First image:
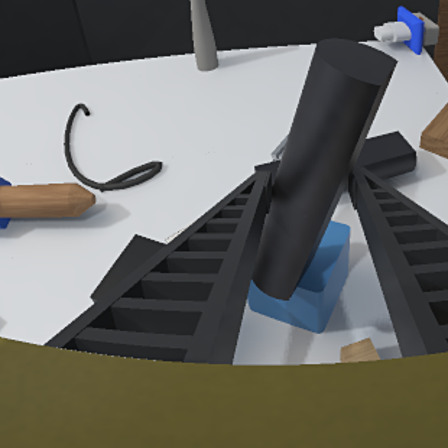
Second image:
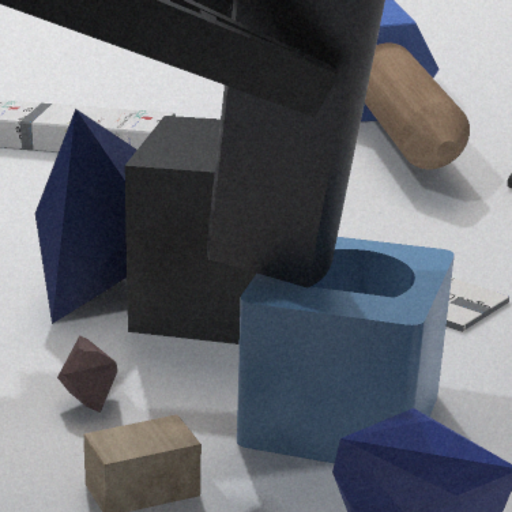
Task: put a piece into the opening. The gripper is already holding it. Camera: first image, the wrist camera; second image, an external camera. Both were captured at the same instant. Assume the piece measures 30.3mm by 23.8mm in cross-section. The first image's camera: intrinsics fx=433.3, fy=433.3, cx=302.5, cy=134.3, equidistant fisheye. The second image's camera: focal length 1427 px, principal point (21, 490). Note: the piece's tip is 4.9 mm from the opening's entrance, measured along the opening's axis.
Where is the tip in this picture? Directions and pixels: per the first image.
(283, 272)
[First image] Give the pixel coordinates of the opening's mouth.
(295, 246)
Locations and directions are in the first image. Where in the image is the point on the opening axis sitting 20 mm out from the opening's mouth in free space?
(293, 218)
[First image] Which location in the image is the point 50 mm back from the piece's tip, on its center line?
(315, 190)
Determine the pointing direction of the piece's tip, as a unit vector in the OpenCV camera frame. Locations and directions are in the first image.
[-0.26, 0.80, 0.54]
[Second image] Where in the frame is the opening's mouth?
(349, 275)
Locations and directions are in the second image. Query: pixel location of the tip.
(269, 251)
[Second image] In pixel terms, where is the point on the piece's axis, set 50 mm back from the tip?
(296, 74)
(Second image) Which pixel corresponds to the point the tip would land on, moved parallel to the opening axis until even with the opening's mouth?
(268, 269)
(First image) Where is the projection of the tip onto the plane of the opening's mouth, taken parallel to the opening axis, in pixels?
(283, 278)
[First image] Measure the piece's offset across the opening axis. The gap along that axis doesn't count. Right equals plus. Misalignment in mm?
-7 mm
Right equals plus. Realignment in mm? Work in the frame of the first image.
7 mm
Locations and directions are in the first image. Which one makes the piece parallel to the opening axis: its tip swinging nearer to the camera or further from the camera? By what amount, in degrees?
Further, 1 degree
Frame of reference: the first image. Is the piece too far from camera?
No
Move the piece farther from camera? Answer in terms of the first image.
Yes
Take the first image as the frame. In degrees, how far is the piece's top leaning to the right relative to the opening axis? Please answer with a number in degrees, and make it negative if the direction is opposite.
18
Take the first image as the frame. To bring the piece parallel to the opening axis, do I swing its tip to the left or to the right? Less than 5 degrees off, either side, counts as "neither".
Right
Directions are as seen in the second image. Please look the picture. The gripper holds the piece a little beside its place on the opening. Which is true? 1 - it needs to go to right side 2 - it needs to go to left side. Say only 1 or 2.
1
